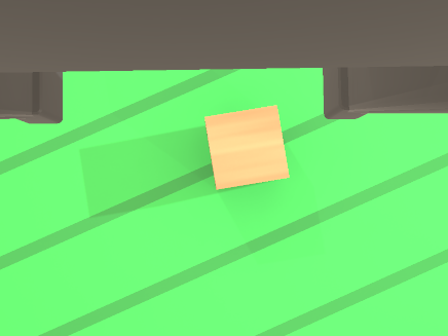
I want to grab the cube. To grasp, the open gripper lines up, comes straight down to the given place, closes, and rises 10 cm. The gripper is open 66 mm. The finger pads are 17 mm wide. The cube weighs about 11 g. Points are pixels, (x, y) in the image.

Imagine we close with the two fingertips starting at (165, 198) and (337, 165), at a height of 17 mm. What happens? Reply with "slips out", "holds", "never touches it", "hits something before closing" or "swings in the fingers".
holds
